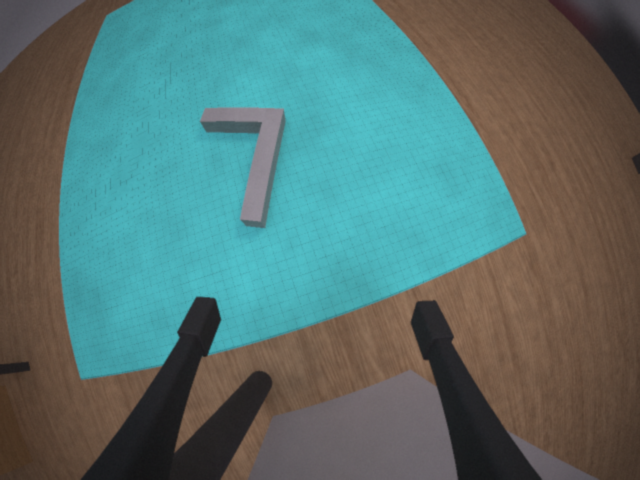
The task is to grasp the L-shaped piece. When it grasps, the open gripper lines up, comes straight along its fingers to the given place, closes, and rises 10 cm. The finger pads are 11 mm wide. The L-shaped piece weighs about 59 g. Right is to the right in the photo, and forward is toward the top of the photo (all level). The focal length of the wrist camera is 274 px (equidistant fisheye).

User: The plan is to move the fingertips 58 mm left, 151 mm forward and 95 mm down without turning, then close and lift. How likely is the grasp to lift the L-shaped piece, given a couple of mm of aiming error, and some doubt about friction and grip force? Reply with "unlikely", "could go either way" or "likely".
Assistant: likely

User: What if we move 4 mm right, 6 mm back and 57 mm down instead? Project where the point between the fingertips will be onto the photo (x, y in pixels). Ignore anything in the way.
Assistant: (322, 319)

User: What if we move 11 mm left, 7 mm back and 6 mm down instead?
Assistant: (291, 329)

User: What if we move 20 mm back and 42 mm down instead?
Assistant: (315, 345)

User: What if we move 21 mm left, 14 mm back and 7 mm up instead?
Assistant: (260, 348)

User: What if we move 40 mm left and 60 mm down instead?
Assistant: (253, 308)

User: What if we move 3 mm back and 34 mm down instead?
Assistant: (315, 316)

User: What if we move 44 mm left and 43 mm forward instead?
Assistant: (218, 214)
